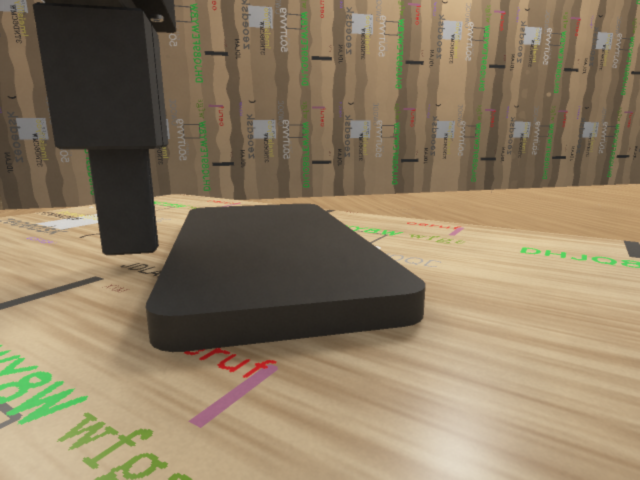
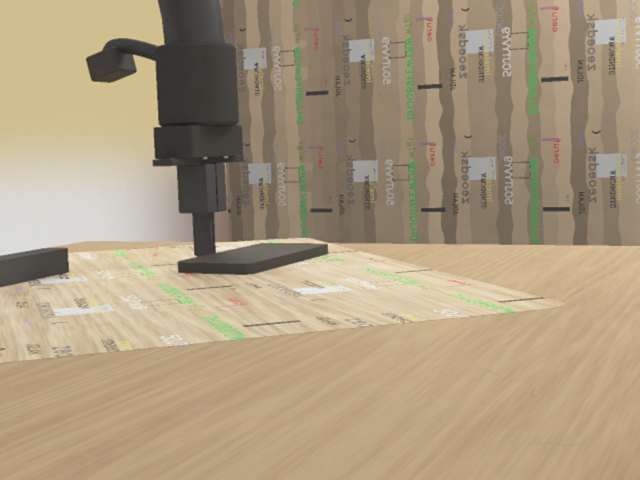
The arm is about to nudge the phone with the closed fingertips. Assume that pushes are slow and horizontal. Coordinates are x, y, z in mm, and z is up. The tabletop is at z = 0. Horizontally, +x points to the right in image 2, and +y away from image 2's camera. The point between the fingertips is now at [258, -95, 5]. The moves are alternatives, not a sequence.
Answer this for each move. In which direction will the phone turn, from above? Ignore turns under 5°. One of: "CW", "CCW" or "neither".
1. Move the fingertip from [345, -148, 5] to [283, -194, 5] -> CW
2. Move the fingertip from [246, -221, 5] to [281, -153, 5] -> neither
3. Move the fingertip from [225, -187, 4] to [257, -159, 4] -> neither
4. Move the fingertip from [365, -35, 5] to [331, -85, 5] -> neither
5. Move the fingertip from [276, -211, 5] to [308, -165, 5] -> CCW
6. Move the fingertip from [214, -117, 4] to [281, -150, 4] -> CCW
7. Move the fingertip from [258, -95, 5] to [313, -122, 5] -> neither
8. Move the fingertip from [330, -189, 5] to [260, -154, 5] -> CW
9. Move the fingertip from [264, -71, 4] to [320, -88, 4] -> CW
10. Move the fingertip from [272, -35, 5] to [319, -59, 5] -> CW
